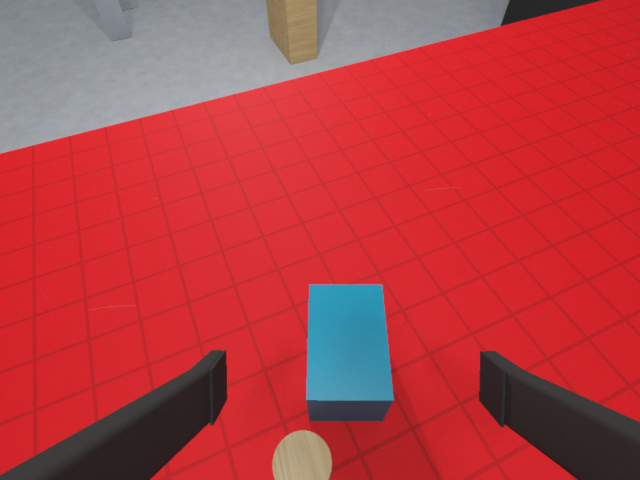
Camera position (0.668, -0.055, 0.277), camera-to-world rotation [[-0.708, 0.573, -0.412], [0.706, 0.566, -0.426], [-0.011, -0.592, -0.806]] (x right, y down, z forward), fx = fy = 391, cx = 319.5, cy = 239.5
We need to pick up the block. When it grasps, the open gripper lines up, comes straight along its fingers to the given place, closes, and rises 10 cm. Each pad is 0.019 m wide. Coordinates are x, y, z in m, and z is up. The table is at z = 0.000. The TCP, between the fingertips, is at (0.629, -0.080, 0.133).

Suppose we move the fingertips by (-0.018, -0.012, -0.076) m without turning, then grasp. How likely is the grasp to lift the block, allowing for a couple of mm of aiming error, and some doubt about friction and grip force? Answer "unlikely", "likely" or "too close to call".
too close to call

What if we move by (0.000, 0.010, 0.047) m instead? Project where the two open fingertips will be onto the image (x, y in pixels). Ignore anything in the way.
(213, 345) and (570, 346)

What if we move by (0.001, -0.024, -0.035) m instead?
(209, 362) and (408, 363)

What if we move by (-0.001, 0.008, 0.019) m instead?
(232, 370) and (521, 371)

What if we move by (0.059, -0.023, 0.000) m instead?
(39, 453) and (318, 455)

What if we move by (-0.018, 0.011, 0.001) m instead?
(283, 360) and (532, 361)

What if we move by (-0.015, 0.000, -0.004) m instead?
(259, 351) and (496, 352)

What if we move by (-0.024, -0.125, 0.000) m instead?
(120, 173) and (294, 172)

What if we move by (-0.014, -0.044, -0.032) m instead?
(209, 312) and (395, 313)
